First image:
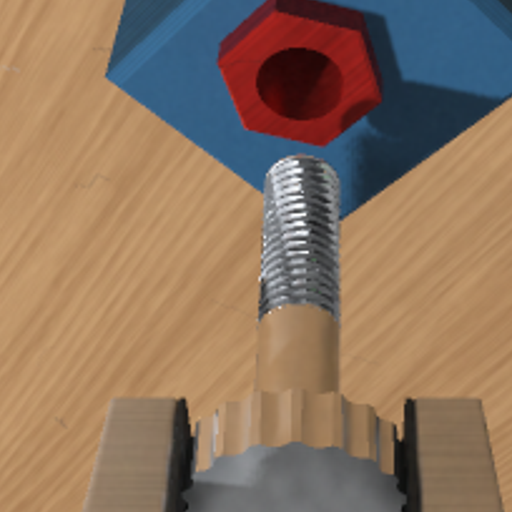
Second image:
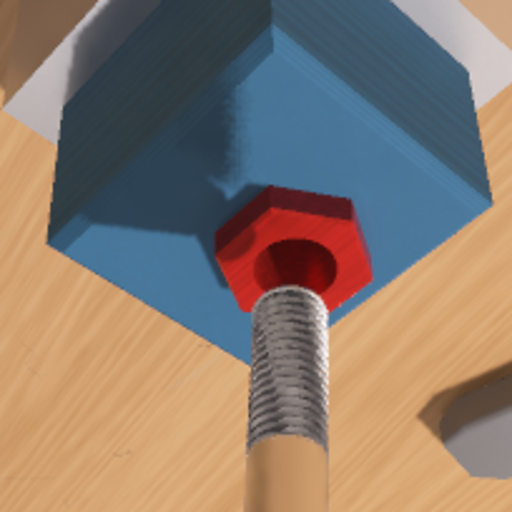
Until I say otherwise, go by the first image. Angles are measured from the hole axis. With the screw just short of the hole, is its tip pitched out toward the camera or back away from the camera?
Out toward the camera
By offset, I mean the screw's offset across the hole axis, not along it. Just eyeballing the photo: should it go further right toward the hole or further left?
It should go further left.
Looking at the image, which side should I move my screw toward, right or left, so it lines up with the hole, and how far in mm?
Left, 1 mm
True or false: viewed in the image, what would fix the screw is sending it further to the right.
False
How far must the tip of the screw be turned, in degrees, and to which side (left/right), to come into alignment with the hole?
3 degrees, right
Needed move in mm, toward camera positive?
4 mm
